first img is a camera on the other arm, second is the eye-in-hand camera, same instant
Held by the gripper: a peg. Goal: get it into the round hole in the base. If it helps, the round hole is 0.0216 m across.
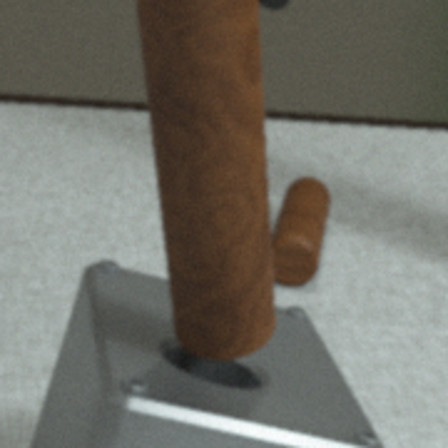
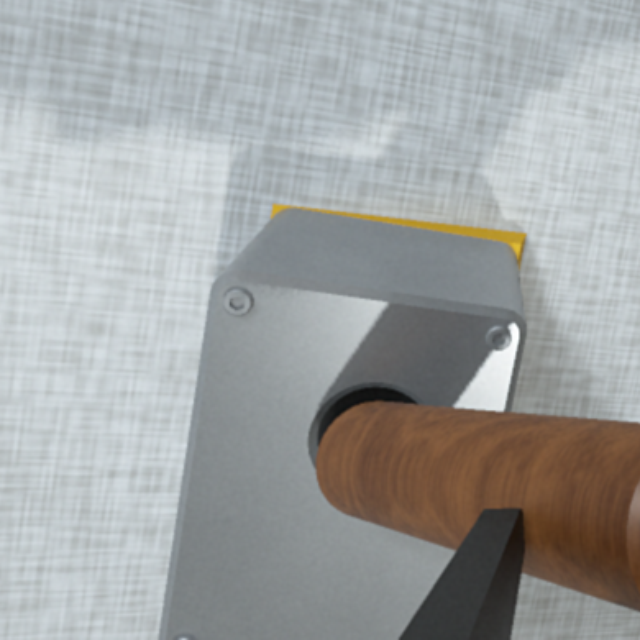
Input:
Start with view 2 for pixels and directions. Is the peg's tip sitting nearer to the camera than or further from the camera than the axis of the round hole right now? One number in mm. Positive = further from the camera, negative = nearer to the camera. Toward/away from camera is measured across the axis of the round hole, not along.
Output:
0.0

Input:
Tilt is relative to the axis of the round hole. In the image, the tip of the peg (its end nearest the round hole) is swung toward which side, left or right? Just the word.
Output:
left

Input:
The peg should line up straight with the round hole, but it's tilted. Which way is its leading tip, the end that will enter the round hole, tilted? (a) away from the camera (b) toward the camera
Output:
a

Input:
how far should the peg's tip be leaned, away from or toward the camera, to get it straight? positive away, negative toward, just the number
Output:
-25°
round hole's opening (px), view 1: [214, 362]
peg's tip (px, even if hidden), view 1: [225, 330]
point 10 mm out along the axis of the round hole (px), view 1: [228, 319]
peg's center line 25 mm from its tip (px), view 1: [217, 239]
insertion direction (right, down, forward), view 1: [-0.31, 0.94, 0.17]
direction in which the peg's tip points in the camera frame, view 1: [0.03, 0.80, 0.60]
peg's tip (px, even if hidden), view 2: [369, 458]
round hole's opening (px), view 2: [373, 440]
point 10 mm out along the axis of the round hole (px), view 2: [368, 464]
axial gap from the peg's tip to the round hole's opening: 7.5 mm
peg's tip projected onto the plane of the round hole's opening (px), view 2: [373, 440]
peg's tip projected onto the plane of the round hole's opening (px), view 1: [214, 363]
